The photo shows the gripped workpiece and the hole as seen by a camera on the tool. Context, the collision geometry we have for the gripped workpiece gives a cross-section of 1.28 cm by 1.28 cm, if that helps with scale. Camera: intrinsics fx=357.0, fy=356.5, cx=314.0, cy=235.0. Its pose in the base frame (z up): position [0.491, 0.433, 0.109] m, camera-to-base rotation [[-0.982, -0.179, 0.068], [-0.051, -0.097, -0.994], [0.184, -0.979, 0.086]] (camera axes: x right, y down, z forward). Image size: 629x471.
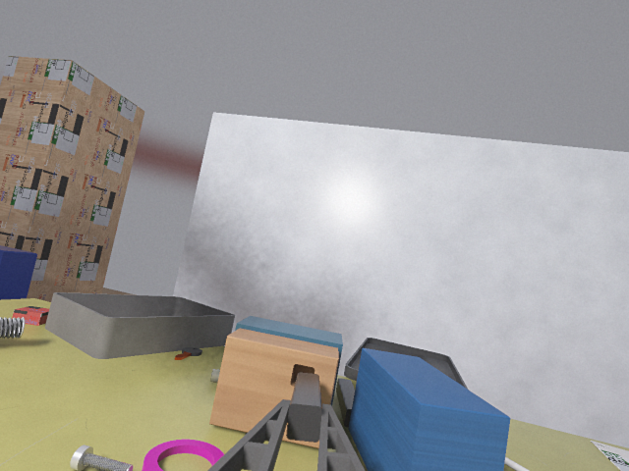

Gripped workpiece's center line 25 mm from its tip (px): (306, 395)

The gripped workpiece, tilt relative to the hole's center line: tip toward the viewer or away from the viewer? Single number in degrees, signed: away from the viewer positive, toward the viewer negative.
7

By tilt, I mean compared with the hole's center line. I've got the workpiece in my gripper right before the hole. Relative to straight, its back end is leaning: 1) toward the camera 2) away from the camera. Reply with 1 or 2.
1
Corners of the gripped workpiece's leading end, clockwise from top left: (297, 372), (319, 374), (317, 397), (295, 395)
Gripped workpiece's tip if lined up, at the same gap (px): (301, 382)

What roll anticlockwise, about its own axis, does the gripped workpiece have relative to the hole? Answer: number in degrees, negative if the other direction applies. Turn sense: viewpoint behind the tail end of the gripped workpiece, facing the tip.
5

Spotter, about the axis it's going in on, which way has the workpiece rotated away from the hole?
Counterclockwise
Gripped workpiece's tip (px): (307, 384)

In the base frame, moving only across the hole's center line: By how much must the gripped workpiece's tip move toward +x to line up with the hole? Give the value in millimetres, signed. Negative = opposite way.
3.9
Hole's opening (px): (302, 376)

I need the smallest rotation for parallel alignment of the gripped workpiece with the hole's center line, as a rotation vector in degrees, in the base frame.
[-7, 0, -2]
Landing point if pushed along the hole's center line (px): (308, 379)
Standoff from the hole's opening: 10.8 mm

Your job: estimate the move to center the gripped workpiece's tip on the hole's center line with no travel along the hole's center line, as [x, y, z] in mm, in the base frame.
[3.9, 0.0, 0.7]

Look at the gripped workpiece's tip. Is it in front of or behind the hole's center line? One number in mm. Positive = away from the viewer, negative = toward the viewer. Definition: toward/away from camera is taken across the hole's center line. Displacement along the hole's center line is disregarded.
0.5

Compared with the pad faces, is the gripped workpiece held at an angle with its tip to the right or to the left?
Left
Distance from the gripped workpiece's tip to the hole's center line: 4.0 mm
